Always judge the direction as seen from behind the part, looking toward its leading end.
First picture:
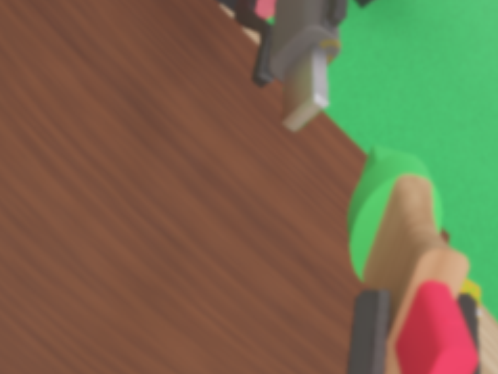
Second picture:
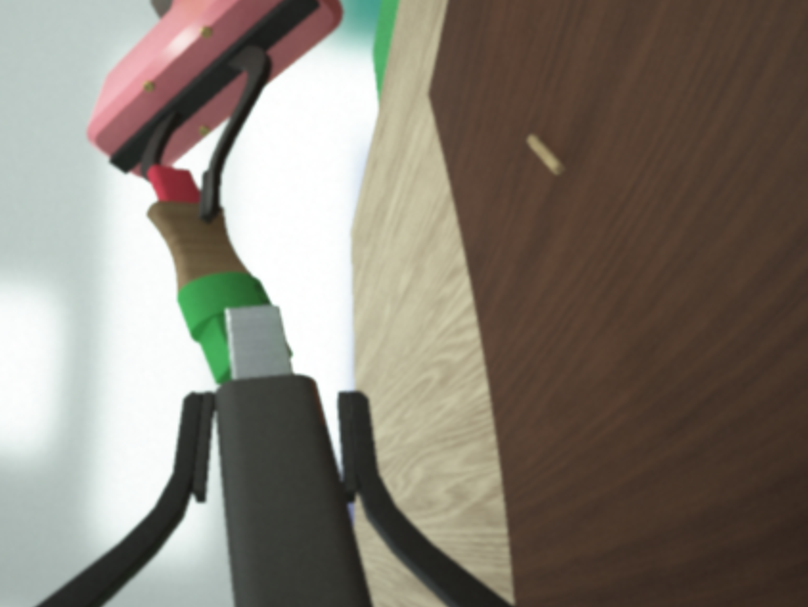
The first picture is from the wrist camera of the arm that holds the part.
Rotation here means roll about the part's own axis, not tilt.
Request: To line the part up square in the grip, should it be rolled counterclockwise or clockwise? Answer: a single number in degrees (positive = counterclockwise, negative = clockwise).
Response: +18
